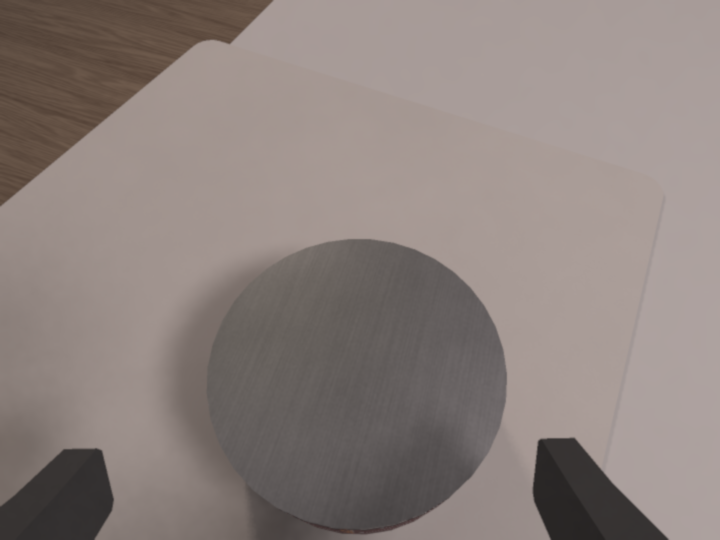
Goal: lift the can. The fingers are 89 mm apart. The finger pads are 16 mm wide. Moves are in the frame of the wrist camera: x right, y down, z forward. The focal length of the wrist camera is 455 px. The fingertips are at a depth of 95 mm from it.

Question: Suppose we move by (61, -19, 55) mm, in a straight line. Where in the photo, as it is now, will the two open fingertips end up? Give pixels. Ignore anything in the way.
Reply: (384, 341) and (655, 335)

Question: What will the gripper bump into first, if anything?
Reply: The can

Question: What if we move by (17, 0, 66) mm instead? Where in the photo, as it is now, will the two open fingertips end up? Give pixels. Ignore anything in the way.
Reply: (259, 391) and (511, 385)

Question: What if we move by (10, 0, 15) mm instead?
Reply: (183, 448) and (554, 439)

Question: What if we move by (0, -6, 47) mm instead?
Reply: (191, 389) and (477, 383)

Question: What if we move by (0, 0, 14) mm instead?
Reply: (140, 449) and (512, 441)

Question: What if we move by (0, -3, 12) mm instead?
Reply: (136, 440) and (515, 431)
